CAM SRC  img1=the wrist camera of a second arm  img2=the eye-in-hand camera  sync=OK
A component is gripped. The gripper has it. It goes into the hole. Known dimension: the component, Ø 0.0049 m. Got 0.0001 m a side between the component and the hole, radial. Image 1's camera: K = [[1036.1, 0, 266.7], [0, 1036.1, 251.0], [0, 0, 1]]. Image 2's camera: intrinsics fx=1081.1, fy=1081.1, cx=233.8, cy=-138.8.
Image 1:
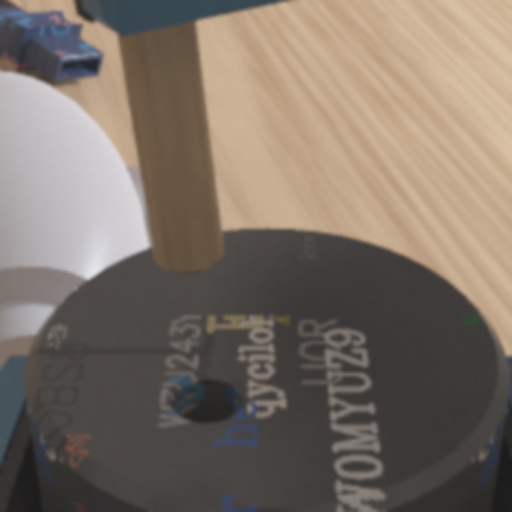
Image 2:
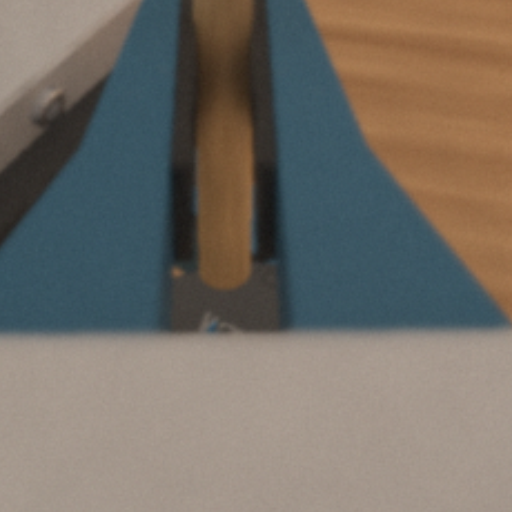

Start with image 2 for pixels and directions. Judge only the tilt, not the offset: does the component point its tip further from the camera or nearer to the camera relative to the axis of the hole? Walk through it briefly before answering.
Tip at [224, 273]
30 mm back along its center line: [223, 8]
If it were straight, that would be at [217, 28]
The difference has a component of 20.1 px further from the camera
At about 7.77 px/mm, that's 20.1 / 7.77 = 2.6 mm
Its rear end leans asin(2.6 / 30) = 5° that way, so its tip points nearer to the camera
Answer: nearer
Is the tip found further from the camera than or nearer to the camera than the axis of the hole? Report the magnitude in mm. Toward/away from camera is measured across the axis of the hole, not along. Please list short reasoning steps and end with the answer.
Image 2: tip at [224, 273], hole at [216, 353]
Image 1: tip at [190, 258], hole at [207, 396]
Let g be the gap along the axis, d the offset away from image 2's camera, and s the offset to the right in image 2
s ≈ 1.1 mm
In image 2 it looks 6.9 mm out along the axis: 0.57 g + 0.82 d - 0.01 s = 6.9
In image 1 it looks 9.6 mm out along the axis: 0.77 g - 0.33 d + 0.54 s = 9.6
Solving: g = 11.8 mm, d = 0.2 mm
Answer: further, 0.2 mm
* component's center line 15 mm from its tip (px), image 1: [160, 57]
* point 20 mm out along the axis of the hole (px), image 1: [198, 155]
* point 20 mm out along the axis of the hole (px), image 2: [211, 216]
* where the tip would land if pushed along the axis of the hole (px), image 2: [227, 350]
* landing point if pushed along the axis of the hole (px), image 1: [196, 390]
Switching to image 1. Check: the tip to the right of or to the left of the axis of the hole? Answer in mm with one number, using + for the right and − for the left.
-0.8
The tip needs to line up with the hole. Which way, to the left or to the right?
right
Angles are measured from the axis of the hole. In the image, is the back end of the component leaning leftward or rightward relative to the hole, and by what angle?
Leftward, 5°
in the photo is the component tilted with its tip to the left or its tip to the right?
right
